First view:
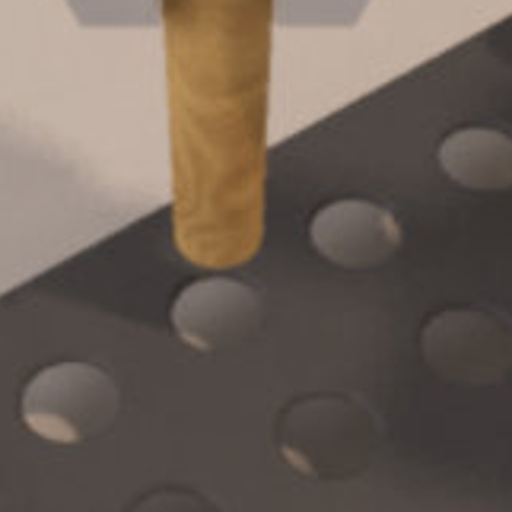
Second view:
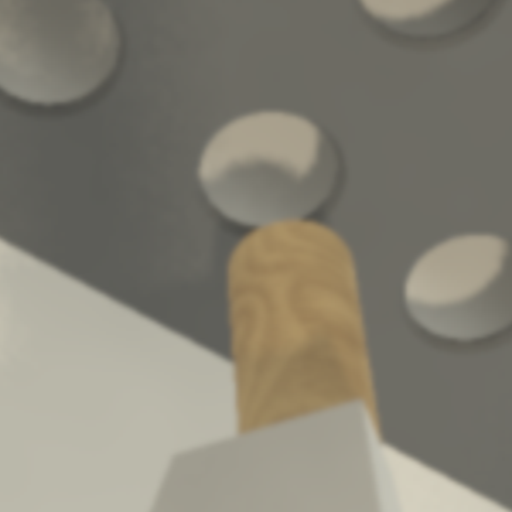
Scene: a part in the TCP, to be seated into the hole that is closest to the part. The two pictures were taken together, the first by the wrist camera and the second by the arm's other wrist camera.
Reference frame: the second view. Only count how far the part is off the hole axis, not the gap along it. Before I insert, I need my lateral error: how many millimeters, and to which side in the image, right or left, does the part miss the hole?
1 mm, right
